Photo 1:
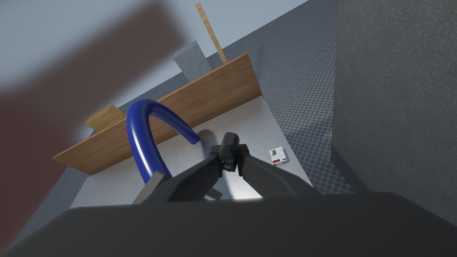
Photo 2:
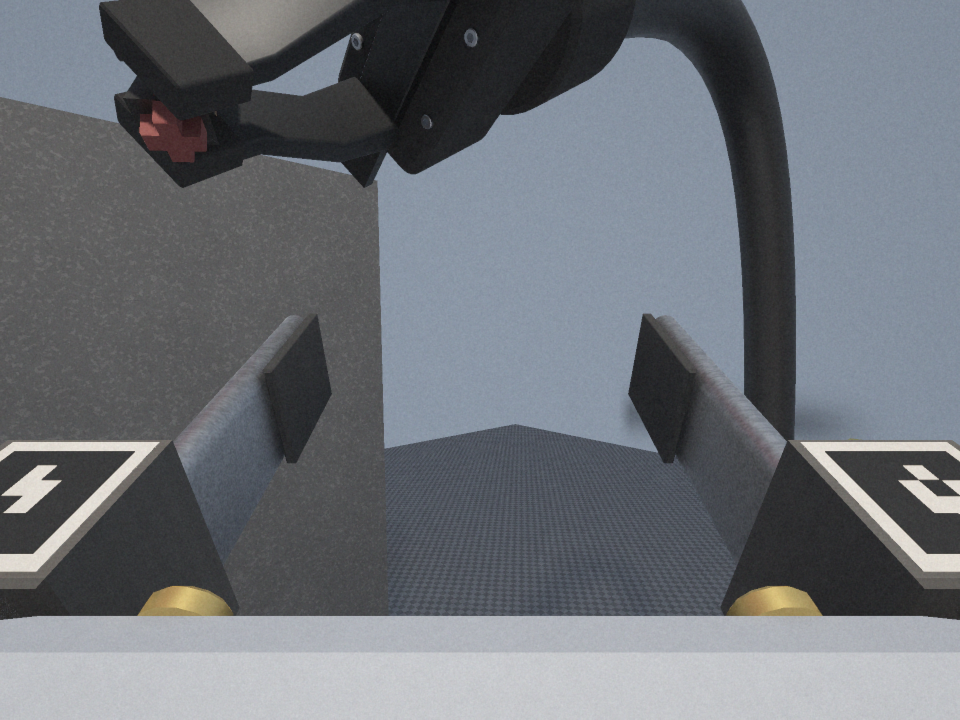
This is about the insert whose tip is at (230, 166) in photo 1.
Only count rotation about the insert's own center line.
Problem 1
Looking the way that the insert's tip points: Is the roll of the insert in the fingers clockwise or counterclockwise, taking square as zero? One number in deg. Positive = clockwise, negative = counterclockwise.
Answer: 16

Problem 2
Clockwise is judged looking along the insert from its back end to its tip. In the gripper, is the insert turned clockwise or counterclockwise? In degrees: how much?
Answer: 16° clockwise
